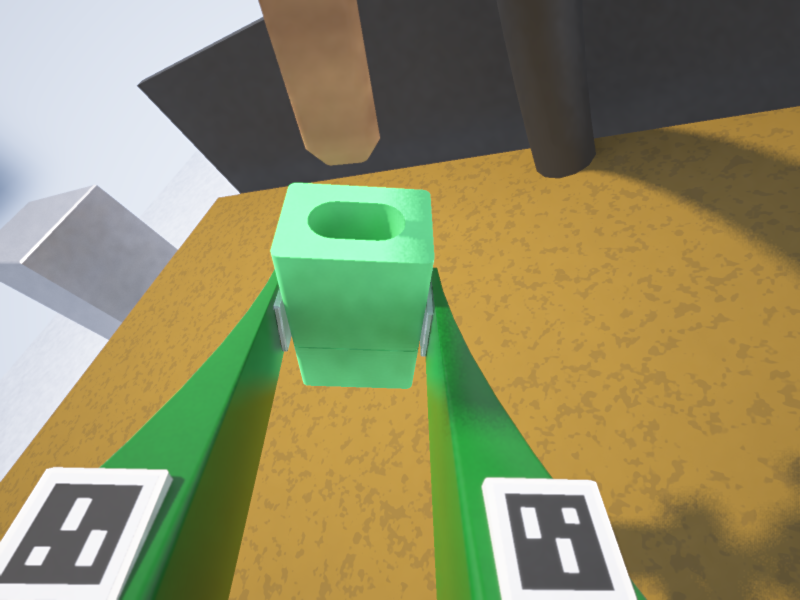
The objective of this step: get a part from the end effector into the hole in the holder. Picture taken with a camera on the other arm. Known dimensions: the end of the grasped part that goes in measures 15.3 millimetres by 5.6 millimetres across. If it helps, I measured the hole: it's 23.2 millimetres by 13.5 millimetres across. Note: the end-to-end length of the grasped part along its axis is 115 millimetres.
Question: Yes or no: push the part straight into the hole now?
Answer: No. Swing the part's rear end 10.4 deg right, pivoting on its leading end. Then push it straight in.
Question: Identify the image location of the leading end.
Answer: (346, 159)
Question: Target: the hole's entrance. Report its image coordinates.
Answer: (356, 220)
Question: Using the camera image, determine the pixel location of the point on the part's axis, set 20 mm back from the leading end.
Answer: (321, 55)
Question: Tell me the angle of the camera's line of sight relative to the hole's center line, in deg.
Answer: 49.5 deg
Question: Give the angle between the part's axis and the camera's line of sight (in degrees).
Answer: 59.9 deg
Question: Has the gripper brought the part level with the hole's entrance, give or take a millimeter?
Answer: no
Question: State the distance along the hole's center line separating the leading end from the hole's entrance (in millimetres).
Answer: 15.8 mm
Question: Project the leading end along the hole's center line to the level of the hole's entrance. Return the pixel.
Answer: (349, 218)
